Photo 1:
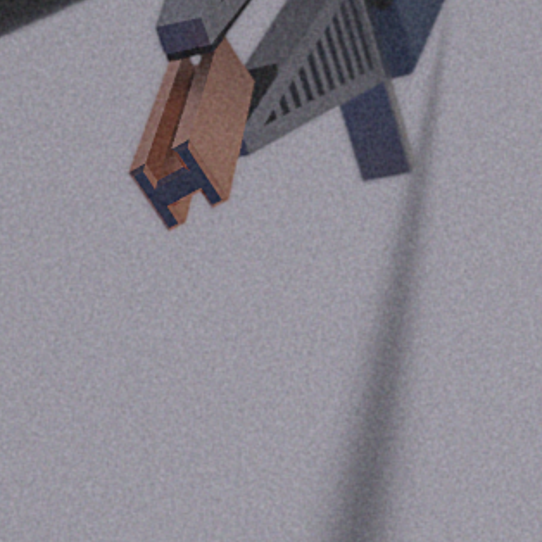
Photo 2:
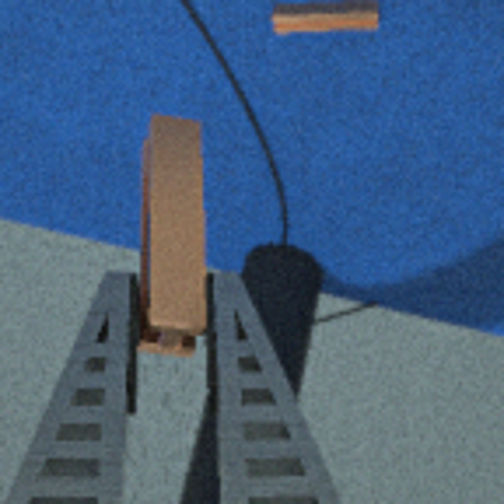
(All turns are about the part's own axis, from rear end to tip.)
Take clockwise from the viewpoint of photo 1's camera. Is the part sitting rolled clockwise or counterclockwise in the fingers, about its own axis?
Counterclockwise
